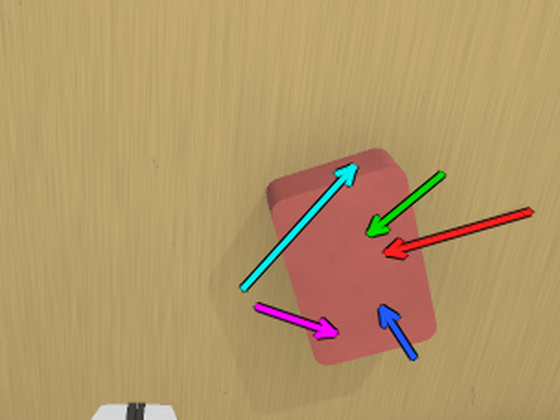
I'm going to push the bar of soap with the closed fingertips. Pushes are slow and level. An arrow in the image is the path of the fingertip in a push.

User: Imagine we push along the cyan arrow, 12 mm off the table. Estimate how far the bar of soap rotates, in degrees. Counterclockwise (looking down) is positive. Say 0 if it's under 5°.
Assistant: -42
